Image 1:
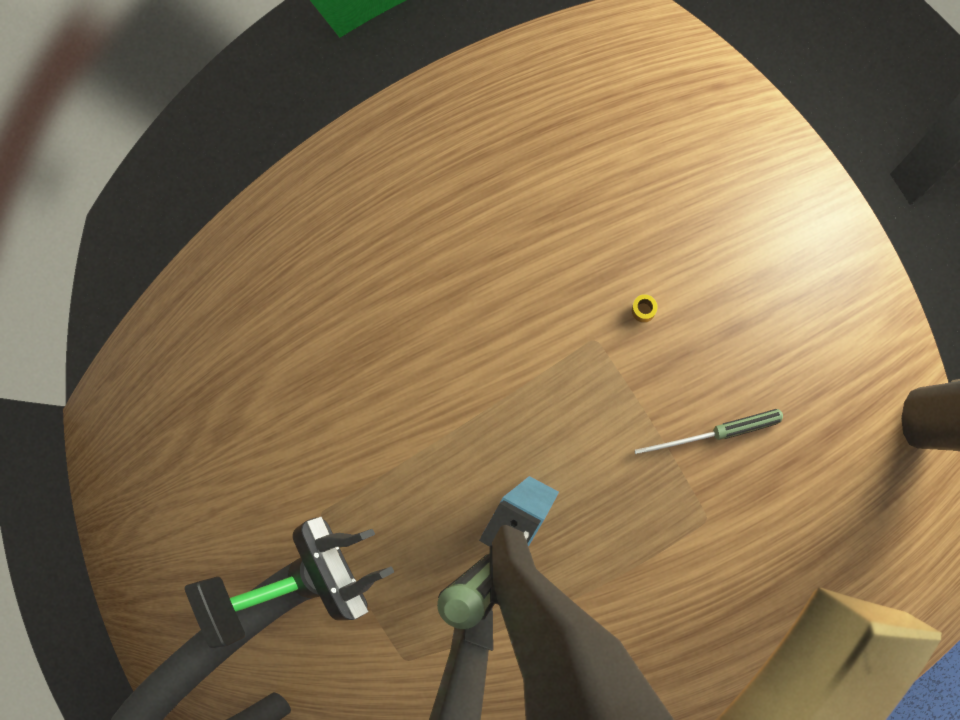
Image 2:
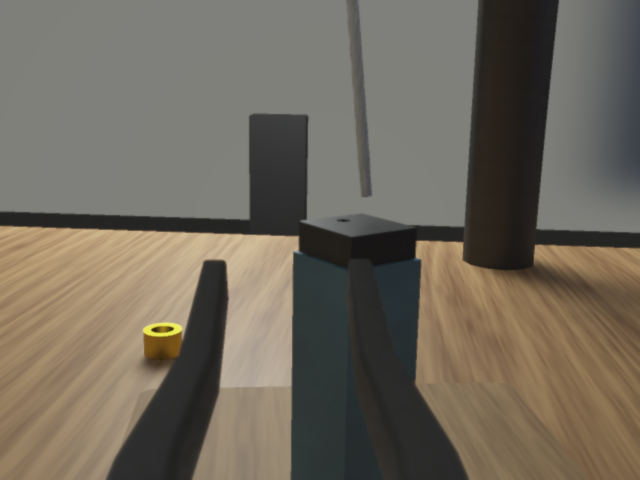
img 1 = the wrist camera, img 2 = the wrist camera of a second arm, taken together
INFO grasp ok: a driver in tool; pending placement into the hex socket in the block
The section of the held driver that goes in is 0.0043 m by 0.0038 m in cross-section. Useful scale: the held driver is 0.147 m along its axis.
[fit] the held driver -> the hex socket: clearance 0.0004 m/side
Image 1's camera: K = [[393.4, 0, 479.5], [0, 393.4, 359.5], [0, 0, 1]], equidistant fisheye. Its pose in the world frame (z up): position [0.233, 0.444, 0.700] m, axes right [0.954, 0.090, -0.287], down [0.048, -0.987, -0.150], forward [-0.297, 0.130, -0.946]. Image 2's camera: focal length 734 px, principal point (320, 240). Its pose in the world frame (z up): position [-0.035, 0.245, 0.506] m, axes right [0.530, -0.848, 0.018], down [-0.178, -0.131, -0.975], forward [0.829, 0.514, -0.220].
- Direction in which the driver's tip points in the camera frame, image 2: [0.08, 0.99, 0.11]
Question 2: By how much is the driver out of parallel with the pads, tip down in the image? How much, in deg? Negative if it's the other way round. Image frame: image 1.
8.4
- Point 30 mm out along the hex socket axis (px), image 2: (345, 135)
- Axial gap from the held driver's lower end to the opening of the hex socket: 7.8 mm
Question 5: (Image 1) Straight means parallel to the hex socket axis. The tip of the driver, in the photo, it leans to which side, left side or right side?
left
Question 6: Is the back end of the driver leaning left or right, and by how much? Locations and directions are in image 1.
Right, 3.1°
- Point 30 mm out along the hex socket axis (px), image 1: (502, 536)
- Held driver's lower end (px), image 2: (366, 196)
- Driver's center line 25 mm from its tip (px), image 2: (361, 127)
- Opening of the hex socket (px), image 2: (343, 220)
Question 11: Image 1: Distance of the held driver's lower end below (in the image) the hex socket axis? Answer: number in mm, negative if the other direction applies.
4.7
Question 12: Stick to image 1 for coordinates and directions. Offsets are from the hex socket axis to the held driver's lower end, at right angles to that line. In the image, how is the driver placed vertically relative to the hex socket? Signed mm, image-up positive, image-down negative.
-4.7 mm
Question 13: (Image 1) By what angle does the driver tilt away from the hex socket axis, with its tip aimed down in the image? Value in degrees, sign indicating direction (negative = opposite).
7.8
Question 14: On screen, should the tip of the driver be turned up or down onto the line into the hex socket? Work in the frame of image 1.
up
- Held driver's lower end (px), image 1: (525, 534)
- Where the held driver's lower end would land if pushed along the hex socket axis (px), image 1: (527, 531)
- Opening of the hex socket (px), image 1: (513, 523)
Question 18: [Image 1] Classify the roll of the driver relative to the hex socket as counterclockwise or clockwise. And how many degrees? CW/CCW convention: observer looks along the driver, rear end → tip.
Hard to tell from this view: somewhere between 29.0 deg clockwise and 6.0 deg counterclockwise. I'd look again from closer, or from another side.
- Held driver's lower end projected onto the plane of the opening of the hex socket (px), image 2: (365, 217)
